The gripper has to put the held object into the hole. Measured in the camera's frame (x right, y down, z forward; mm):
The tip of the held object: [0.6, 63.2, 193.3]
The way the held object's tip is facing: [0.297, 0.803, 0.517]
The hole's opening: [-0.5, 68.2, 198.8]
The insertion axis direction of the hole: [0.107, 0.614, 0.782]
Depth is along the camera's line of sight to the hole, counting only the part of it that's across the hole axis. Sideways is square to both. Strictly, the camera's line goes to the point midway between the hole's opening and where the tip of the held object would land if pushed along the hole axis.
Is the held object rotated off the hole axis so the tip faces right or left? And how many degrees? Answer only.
right, 5.8 deg

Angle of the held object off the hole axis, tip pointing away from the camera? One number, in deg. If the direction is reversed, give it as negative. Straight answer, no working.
-21.0

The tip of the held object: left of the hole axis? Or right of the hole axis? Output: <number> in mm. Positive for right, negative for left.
2

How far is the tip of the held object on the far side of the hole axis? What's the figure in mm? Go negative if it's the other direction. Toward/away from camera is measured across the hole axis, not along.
0
